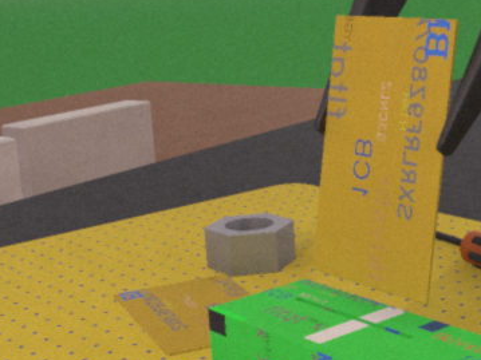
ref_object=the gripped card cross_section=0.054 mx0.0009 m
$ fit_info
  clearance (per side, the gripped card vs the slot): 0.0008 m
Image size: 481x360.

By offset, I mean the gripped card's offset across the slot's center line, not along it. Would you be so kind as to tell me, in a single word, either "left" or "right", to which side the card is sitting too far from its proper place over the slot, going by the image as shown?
right

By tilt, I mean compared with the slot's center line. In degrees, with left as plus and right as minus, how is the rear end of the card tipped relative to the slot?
-8°

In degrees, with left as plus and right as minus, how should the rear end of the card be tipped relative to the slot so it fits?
+8°

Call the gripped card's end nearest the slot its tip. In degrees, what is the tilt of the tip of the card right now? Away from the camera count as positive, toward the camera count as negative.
-7°

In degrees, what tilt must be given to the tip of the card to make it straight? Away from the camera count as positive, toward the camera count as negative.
+7°
